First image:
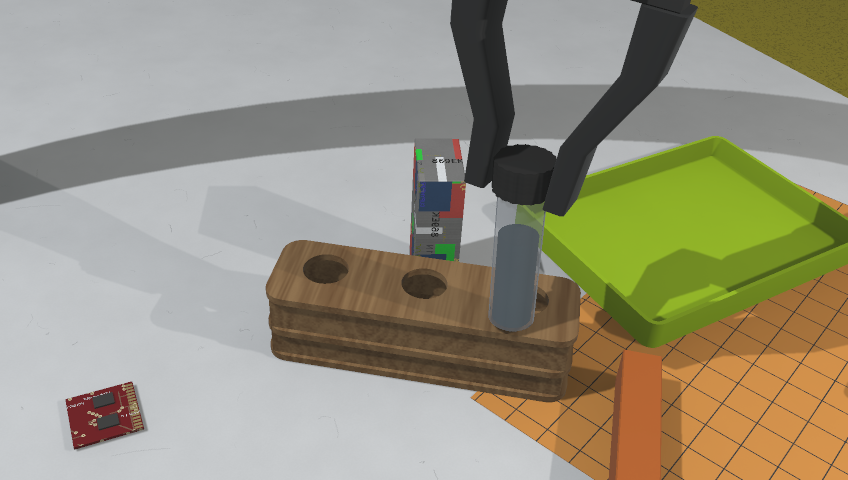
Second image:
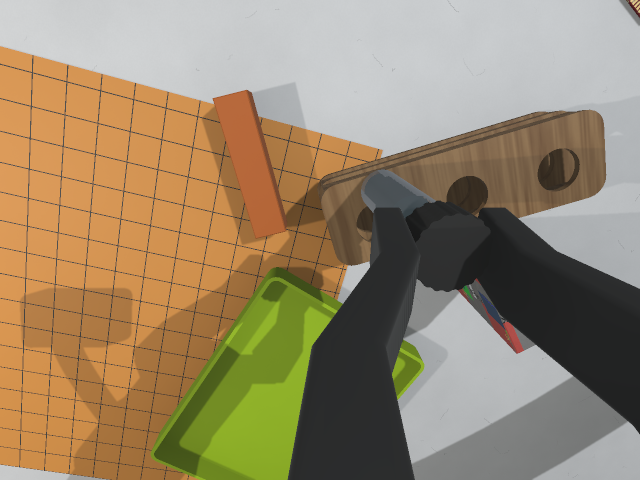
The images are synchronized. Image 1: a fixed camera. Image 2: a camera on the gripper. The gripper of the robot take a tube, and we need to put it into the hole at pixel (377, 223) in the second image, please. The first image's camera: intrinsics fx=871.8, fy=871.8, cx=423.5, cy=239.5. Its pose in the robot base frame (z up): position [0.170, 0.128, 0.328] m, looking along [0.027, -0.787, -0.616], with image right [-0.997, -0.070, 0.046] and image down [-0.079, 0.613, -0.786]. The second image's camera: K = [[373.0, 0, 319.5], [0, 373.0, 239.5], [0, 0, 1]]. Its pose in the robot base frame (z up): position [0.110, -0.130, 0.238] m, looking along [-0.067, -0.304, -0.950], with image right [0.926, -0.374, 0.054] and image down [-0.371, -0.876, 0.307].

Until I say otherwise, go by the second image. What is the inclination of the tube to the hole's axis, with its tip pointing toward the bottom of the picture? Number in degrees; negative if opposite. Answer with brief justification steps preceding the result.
Tip at [380, 189]
50 mm back along its center line: [413, 219]
If it were straight, that would be at [406, 211]
The difference has a component of 7.2 px toward the bottom of the picture
At about 2.41 px/mm, that's 7.2 / 2.41 = 3.0 mm
Its rear end leans asin(3.0 / 50) = 3° that way, so its tip points toward the top of the picture
Final answer: -3
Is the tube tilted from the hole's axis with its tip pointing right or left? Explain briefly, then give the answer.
Tip at [380, 189]
50 mm back along its center line: [413, 219]
If it were straight, that would be at [406, 211]
The difference has a component of 7.5 px right
At about 2.44 px/mm, that's 7.5 / 2.44 = 3.1 mm
Its rear end leans asin(3.1 / 50) = 4° that way, so its tip points left
Final answer: left
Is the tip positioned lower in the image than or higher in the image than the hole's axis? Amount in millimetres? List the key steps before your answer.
Tip at [380, 189], hole at [377, 223]
Gap along the axis ≈ 1.9 mm
Pushed straight in, it lands at [380, 189]
Its miss has a component of 34.3 px toward the top of the picture
Scale that way ≈ 1.81 px/mm
Offset = 34.3 / 1.81 = 19.0 mm
Final answer: higher, 19.0 mm
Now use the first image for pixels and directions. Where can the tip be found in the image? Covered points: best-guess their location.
[511, 318]
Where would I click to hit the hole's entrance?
[525, 298]
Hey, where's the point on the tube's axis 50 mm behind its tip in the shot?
[519, 230]
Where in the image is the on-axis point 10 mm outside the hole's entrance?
[527, 283]
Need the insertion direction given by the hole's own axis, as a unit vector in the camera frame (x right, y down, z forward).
[-0.05, 0.79, 0.62]
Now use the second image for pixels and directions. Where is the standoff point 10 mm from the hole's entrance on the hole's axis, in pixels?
[381, 228]
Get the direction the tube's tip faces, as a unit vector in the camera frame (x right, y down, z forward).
[-0.11, -0.36, 0.93]
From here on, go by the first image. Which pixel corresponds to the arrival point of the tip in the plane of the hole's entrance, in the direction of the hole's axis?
[510, 321]
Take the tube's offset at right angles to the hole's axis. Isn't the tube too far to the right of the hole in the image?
No
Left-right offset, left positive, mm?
5.4 mm
